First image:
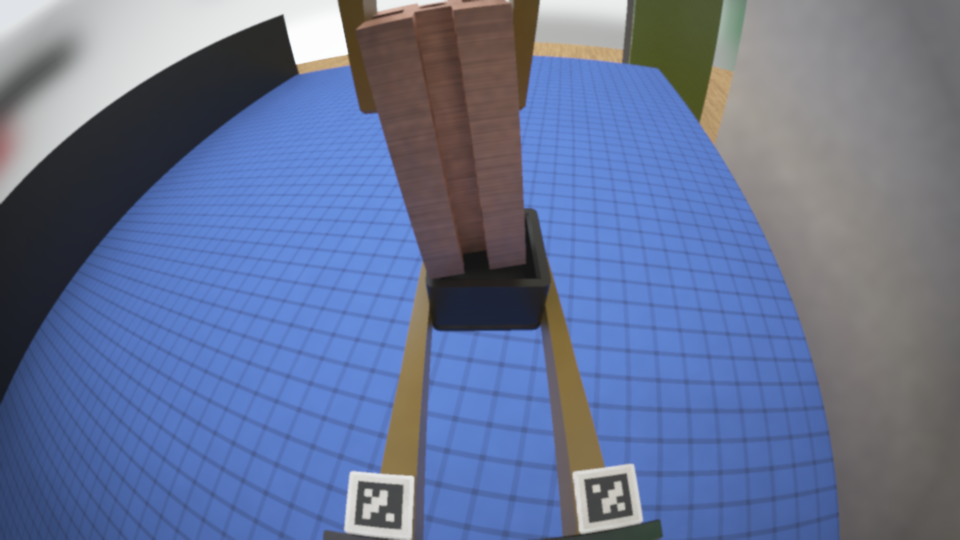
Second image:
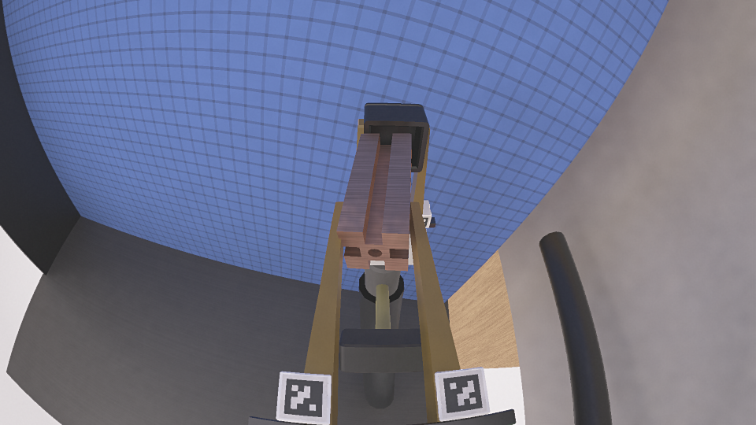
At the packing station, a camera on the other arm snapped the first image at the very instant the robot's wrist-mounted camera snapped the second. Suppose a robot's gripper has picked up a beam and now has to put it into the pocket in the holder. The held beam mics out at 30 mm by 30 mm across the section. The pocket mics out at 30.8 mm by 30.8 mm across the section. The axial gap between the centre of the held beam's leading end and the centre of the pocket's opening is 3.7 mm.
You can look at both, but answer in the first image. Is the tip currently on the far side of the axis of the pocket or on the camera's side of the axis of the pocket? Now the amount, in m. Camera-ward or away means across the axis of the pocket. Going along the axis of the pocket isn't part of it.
camera's side, 0.0017 m
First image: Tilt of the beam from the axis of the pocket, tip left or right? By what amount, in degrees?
right, 7°
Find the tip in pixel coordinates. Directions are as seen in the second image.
(387, 153)
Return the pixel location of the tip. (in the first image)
(472, 238)
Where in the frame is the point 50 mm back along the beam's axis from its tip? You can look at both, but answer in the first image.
(447, 95)
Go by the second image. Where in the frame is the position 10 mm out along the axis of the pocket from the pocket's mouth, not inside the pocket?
(396, 157)
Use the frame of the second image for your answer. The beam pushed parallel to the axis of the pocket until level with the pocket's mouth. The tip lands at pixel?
(387, 150)
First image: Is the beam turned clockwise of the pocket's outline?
No.
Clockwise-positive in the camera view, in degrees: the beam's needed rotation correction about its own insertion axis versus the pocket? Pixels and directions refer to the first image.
6°
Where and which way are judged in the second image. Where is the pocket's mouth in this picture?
(395, 148)
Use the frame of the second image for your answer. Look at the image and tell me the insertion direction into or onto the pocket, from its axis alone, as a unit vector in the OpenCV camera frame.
[-0.03, -0.74, 0.67]
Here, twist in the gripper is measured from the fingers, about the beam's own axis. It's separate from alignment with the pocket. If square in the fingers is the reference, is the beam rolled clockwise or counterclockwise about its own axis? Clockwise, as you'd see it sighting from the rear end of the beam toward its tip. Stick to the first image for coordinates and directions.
counterclockwise
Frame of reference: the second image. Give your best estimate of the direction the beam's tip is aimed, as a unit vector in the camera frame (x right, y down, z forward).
[0.09, -0.75, 0.66]
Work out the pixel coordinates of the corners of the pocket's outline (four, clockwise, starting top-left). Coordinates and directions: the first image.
(444, 214), (526, 214), (537, 276), (439, 276)
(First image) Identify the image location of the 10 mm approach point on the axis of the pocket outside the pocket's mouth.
(487, 220)
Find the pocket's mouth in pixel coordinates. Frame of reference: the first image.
(487, 242)
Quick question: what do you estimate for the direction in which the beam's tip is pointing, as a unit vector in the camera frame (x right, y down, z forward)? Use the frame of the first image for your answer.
[0.11, 0.66, 0.74]
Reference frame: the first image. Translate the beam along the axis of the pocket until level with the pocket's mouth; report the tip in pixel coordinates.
(472, 246)
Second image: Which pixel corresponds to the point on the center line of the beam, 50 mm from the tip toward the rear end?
(379, 213)
